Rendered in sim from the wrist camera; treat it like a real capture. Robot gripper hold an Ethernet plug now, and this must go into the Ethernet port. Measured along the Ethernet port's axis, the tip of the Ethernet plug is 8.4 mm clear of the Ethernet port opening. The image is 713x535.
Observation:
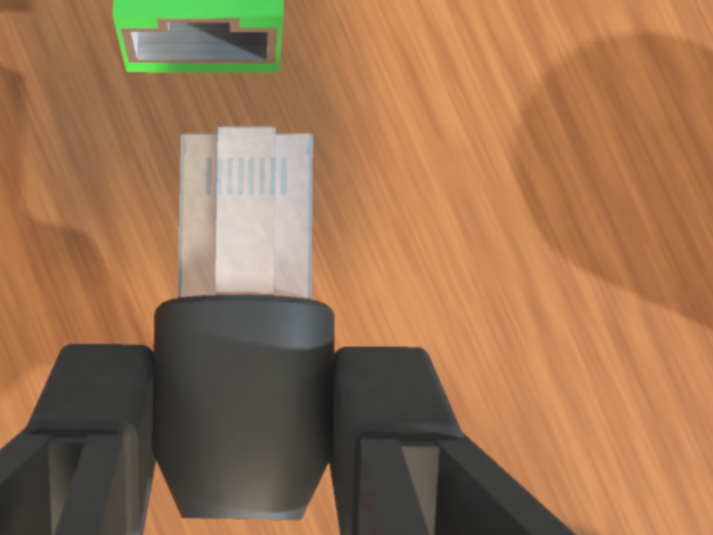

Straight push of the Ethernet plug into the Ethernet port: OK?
No. Move the Ethernet plug 4 mm left and 2 mm towards the camera. Then guide it straight in.
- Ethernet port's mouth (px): (200, 45)
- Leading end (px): (246, 142)
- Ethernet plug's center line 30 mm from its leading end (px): (241, 474)
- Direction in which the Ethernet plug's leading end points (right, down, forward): [0.02, -0.99, 0.10]
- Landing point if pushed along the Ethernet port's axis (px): (247, 52)
